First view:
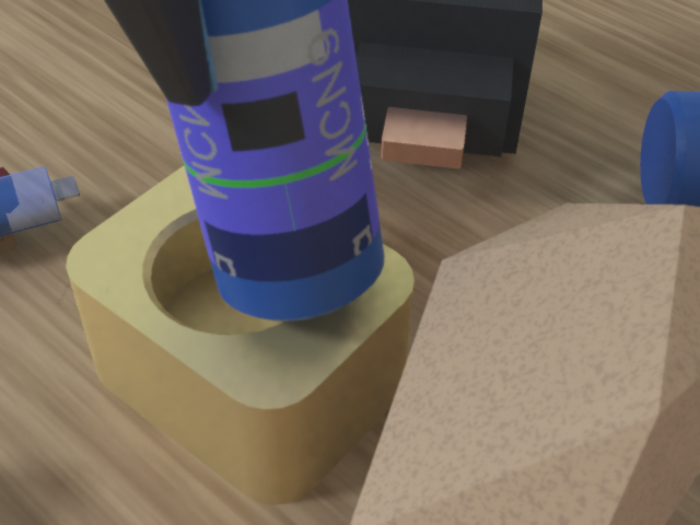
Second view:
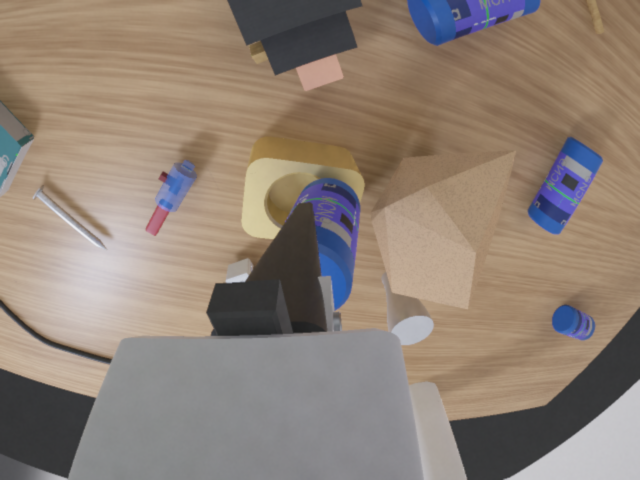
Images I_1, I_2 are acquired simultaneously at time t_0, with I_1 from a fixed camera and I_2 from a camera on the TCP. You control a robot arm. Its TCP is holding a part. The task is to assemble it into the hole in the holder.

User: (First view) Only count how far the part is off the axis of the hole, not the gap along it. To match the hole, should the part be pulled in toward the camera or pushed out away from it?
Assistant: Pushed out
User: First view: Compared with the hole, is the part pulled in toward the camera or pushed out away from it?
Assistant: Pulled in
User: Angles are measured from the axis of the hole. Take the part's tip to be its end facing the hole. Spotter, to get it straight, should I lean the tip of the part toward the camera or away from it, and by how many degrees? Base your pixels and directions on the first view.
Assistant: Away from the camera, 13°
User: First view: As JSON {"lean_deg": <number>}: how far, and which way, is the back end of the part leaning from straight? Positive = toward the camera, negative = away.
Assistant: {"lean_deg": -13}
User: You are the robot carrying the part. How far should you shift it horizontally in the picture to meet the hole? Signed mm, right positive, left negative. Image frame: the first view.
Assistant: -13 mm
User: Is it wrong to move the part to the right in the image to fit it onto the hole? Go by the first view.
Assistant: Yes
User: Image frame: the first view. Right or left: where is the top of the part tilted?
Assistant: left
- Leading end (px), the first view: [302, 275]
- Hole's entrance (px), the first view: [234, 263]
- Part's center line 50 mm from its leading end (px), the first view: [251, 33]
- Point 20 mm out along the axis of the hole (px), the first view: [227, 191]
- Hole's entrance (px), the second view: [298, 204]
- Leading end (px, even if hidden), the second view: [329, 206]
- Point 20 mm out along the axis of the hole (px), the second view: [300, 224]
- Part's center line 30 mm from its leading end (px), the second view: [321, 232]
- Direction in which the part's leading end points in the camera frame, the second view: [0.14, -0.48, 0.87]
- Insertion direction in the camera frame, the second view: [-0.10, -0.58, 0.81]
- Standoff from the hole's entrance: 5 mm
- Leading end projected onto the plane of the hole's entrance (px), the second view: [328, 202]
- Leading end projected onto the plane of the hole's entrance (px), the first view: [302, 290]
